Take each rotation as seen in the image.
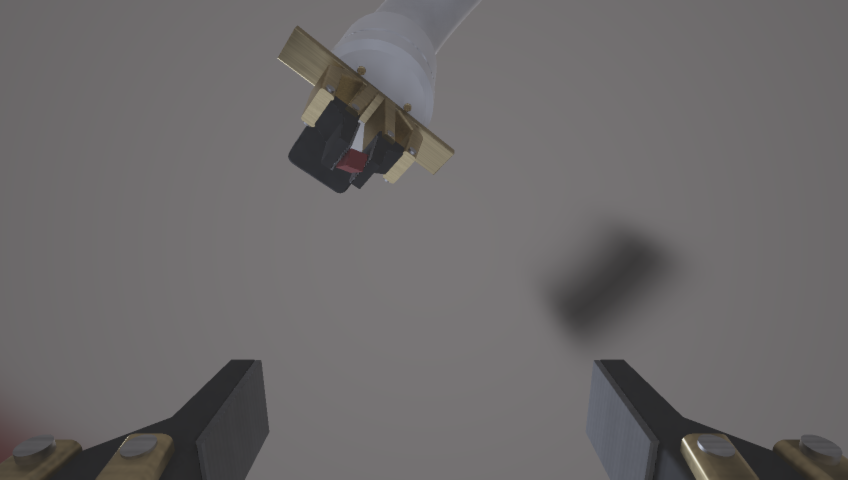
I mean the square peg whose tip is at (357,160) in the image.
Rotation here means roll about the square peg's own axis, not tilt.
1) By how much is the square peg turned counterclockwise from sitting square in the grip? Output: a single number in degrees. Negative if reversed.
13.6
